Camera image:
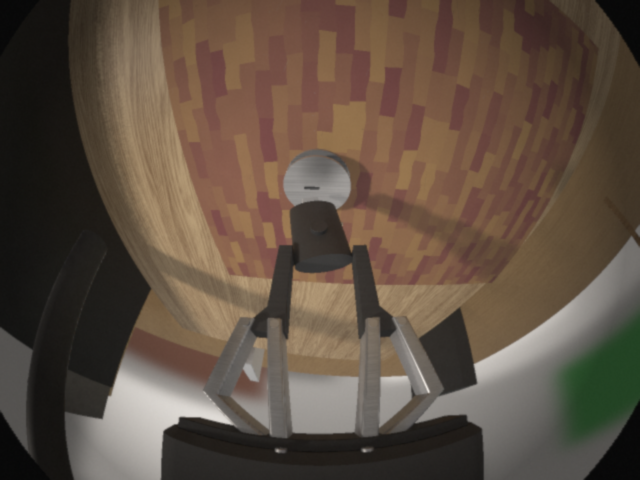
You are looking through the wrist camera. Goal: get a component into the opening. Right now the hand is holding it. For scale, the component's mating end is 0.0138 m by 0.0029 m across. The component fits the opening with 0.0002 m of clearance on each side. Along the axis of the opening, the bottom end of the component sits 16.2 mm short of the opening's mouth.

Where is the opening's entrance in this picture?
[311, 188]

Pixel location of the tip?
[310, 198]

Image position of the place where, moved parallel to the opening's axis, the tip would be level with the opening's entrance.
[311, 188]

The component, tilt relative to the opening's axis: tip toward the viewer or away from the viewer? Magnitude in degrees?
Toward, 1°

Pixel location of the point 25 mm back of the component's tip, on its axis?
[314, 219]

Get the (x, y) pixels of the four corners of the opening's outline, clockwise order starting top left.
[303, 186], [319, 186], [319, 190], [304, 189]

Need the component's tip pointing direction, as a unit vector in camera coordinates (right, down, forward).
[-0.16, -0.72, 0.67]

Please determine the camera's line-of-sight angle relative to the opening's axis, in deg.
33°
